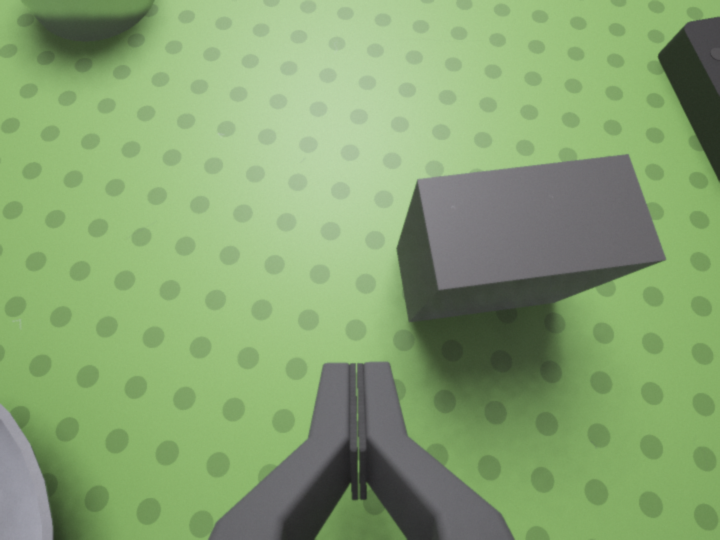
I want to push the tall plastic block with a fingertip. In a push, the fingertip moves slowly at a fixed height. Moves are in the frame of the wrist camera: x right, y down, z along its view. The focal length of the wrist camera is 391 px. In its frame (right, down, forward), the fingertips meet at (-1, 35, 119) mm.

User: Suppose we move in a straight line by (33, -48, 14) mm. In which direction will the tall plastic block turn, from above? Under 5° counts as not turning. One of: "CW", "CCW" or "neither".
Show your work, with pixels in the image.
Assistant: The push goes from (356, 385) to (455, 231).
In the image, it goes mostly up.
The center of mass is at (499, 252). Projected to the push's height, it's at (509, 244).
The push's line passes left of the center of mass.
Pushing up, left of the center of mass, turns it clockwise.
Answer: CW

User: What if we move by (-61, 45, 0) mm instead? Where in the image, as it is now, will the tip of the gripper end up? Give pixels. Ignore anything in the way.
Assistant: (155, 536)

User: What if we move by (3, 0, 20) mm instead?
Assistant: (366, 369)

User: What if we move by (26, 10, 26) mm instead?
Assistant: (426, 393)

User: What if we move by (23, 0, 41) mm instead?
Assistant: (412, 355)
